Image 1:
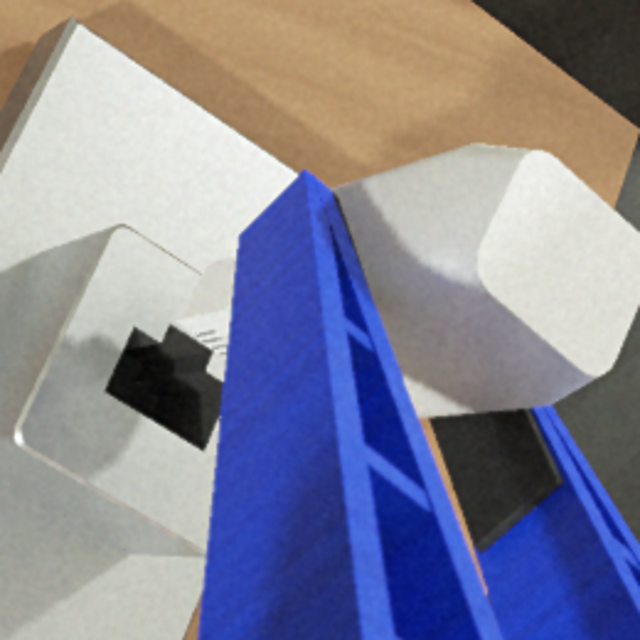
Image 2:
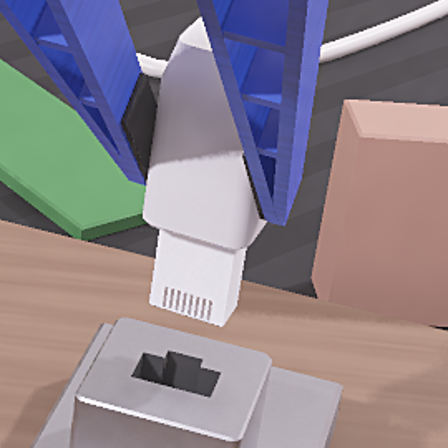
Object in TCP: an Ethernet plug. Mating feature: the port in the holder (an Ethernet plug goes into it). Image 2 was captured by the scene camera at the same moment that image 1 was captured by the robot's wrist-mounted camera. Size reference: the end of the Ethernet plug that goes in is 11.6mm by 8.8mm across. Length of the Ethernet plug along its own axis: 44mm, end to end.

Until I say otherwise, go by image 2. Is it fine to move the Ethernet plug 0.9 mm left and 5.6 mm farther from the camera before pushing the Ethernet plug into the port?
No. That move goes the wrong way. Twist the Ethernet plug 5.9° counterclockwise, as seen from its tail end. Move the Ethernet plug 0.9 mm left and 5.6 mm closer to the camera. Then guide it straight in.
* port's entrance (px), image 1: (169, 389)
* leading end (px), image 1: (237, 328)
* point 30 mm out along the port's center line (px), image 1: (350, 362)
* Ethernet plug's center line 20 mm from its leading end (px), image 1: (364, 303)
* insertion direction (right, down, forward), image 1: [-0.45, 0.20, 0.87]
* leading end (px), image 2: (192, 306)
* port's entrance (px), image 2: (176, 374)
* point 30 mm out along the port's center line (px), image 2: (203, 197)
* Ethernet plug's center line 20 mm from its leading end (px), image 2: (211, 188)
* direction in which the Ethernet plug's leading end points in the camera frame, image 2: [-0.10, 0.90, 0.41]
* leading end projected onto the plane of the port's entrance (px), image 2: (185, 355)
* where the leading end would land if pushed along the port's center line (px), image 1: (191, 337)
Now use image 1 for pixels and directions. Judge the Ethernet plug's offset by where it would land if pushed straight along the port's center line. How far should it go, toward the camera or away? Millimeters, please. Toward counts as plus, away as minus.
+3.4 mm
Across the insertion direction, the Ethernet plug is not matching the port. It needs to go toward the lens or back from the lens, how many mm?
Toward the lens, 3.4 mm.
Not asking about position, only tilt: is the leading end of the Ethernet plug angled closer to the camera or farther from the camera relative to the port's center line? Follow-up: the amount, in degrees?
0.0°
